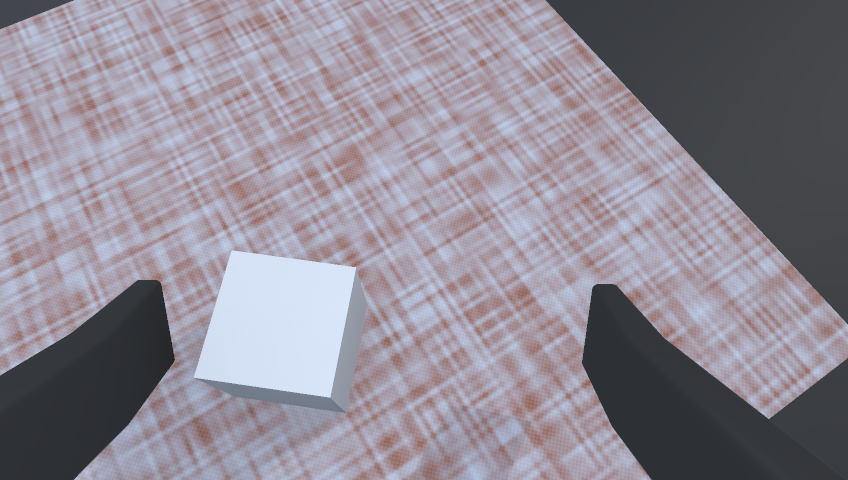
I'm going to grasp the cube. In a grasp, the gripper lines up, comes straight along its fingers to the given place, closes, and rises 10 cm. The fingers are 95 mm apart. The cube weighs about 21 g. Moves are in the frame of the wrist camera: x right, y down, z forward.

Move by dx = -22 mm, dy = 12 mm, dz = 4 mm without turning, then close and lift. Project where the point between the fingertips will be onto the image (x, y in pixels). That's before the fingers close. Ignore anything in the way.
(286, 375)

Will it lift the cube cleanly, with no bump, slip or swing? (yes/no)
yes

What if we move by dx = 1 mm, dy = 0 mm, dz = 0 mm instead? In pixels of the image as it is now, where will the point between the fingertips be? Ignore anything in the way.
(384, 324)

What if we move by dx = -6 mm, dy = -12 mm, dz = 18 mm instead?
(361, 269)
